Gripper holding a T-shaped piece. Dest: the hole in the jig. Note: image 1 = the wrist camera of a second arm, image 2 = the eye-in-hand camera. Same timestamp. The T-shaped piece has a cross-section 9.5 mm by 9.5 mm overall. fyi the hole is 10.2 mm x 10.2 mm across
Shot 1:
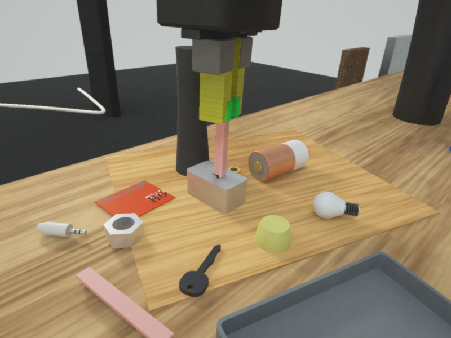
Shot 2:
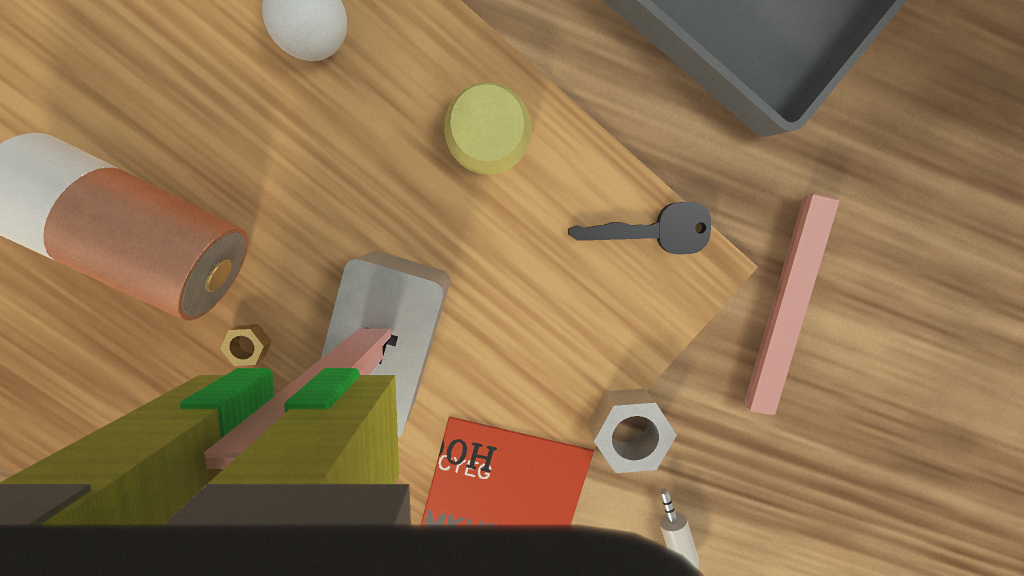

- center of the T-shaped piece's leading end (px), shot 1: (219, 174)
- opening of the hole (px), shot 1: (217, 174)
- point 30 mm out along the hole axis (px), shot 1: (218, 145)
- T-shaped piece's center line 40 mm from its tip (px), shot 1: (221, 133)
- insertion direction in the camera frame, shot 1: [-0.03, 0.89, 0.46]
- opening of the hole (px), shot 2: (377, 347)
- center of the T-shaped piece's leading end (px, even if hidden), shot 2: (376, 342)
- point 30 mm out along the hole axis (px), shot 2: (350, 381)
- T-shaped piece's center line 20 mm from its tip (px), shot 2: (356, 363)
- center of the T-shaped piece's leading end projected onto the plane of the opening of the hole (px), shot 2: (376, 342)
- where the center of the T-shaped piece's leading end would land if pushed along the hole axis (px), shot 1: (219, 175)
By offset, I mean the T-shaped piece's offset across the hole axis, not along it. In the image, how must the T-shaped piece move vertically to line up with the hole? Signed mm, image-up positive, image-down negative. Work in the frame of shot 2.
-1.5 mm
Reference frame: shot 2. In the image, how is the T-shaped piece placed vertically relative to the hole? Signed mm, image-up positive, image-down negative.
+1.5 mm
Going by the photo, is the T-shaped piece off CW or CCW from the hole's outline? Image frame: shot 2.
It's off 17° CCW.
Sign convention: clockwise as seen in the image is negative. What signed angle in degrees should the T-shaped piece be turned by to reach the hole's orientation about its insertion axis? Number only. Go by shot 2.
-17
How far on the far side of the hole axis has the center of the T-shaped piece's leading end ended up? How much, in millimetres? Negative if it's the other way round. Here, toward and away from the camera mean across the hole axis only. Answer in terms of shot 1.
-0.3
